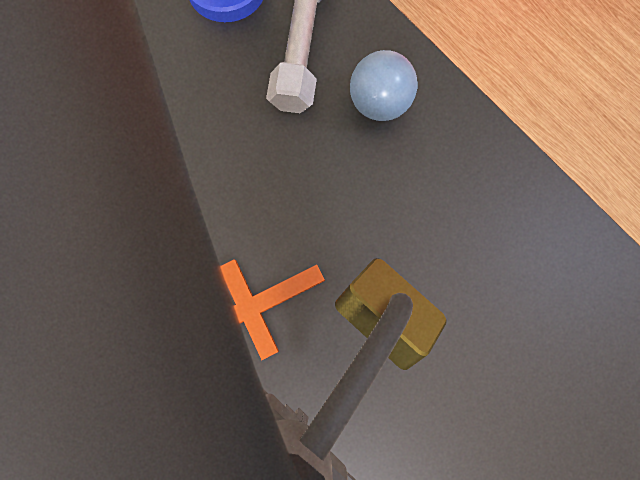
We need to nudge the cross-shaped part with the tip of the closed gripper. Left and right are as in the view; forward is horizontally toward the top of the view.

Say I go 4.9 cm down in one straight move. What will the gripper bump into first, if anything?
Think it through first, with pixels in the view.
Path of the gripper's tip: [299, 416] to [301, 405]
Height above the table: 6.3 cm to 1.4 cm
Nothing is in the way.
Answer: Nothing
